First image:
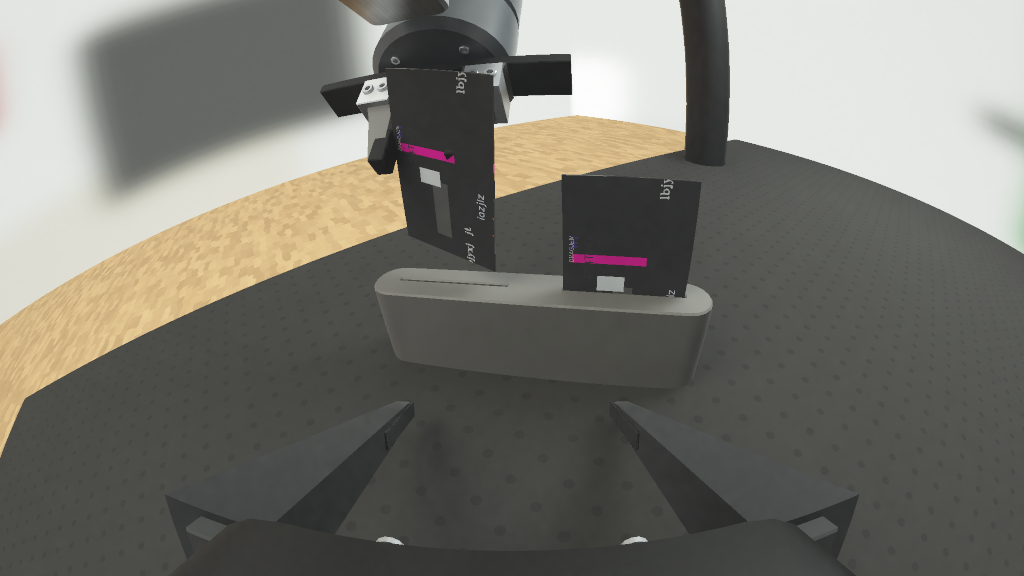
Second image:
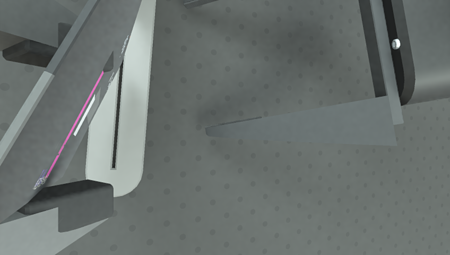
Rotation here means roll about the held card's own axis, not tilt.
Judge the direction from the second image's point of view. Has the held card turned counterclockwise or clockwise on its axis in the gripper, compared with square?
Clockwise

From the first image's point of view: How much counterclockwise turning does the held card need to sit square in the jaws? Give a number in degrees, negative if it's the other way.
24

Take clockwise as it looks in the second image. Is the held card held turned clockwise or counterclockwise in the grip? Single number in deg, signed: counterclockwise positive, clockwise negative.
-24

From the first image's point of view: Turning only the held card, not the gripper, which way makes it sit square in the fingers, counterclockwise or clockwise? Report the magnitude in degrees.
Counterclockwise, 24°
